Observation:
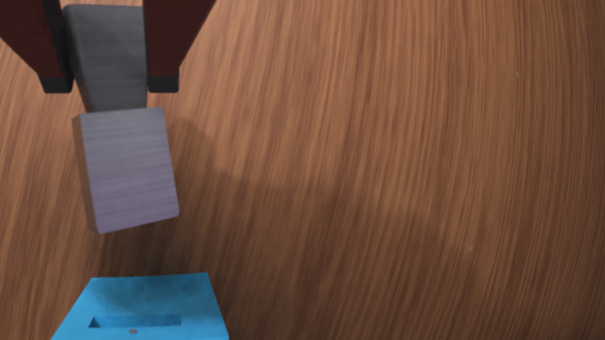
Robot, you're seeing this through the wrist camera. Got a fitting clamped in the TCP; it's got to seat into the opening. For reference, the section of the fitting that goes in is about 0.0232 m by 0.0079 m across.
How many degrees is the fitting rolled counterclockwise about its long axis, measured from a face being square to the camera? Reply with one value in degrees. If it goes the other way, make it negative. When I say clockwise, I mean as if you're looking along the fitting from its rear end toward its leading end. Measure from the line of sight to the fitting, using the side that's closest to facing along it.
23.2
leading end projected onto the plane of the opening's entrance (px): [142, 314]
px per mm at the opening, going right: 3.9
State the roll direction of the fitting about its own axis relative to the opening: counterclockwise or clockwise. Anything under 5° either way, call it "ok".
counterclockwise
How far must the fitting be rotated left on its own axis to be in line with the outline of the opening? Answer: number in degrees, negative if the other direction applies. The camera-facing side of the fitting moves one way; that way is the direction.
29.6
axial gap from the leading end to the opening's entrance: 25.7 mm
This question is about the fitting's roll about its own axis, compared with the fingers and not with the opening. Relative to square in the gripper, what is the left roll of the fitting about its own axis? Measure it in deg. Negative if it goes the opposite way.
-29.6
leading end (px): [134, 223]
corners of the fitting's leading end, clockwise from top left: [90, 230], [164, 214], [177, 216], [100, 233]
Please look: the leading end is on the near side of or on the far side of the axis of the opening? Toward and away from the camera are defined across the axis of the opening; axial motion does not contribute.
far side
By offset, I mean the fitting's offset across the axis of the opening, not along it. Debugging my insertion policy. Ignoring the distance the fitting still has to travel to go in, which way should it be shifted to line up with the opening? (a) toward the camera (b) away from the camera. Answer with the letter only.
a
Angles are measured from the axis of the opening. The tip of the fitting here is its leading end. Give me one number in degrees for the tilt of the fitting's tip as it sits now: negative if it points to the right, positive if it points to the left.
-5.3°
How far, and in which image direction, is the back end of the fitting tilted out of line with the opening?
5.3° to the left
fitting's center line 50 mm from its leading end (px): [107, 39]
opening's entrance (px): [135, 321]
